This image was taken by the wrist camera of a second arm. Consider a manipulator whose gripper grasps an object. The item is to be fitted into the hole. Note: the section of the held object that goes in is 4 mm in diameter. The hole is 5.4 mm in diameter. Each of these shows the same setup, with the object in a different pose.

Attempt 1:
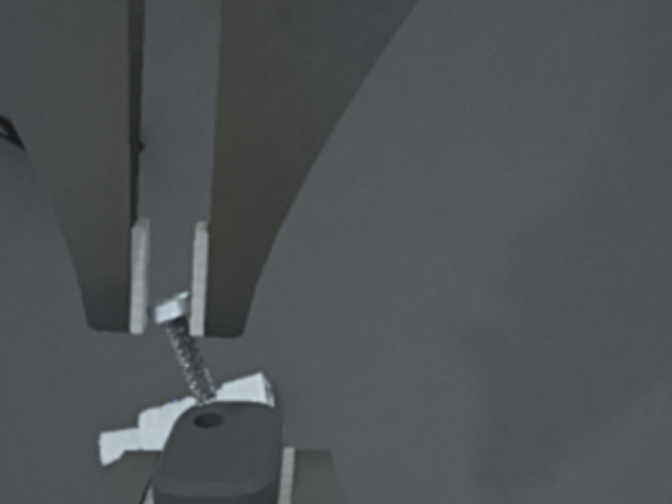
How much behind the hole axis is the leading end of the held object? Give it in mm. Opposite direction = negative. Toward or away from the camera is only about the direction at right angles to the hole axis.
-2.3
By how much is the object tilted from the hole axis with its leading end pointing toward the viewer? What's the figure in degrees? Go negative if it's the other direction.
11.0
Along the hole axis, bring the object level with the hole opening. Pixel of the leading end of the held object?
(209, 426)

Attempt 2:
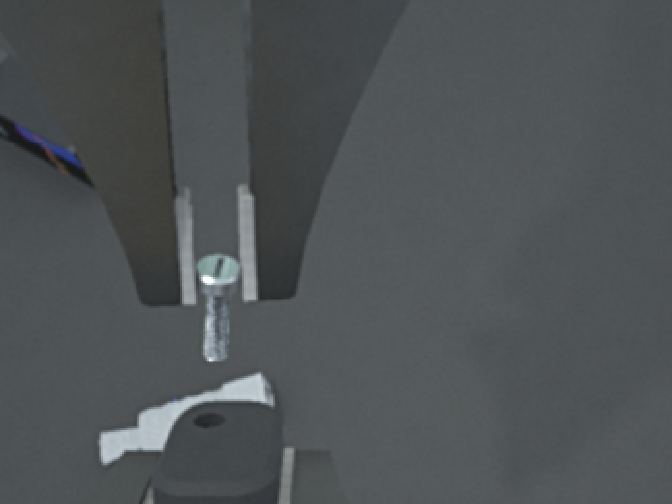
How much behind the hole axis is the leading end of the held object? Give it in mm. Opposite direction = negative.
3.6
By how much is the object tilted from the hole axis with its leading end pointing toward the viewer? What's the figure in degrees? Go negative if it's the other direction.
-19.9
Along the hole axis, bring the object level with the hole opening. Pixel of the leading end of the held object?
(219, 409)

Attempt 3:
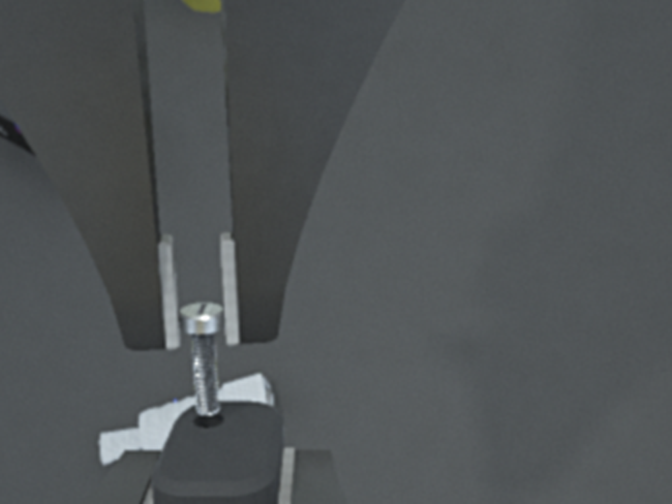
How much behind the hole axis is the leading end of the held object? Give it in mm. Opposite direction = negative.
0.0
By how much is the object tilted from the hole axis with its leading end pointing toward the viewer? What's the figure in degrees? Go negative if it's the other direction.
0.0
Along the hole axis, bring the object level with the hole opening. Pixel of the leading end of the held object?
(208, 420)

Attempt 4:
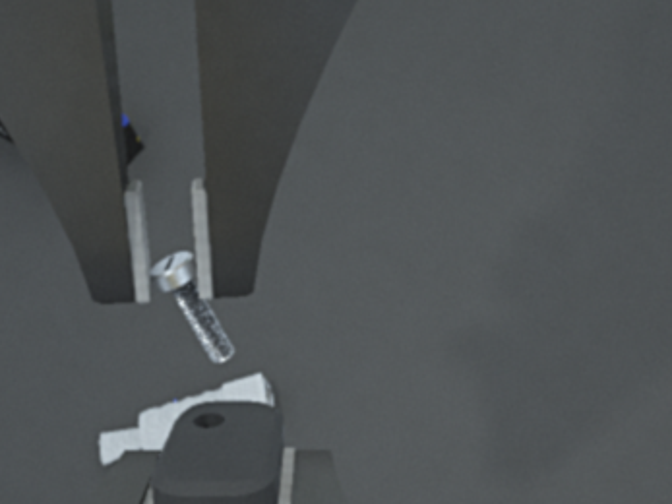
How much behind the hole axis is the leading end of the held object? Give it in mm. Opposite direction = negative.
-1.3
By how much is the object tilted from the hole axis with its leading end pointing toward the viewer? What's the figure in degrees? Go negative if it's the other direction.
-4.4
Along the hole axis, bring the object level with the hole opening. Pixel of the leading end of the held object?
(227, 422)
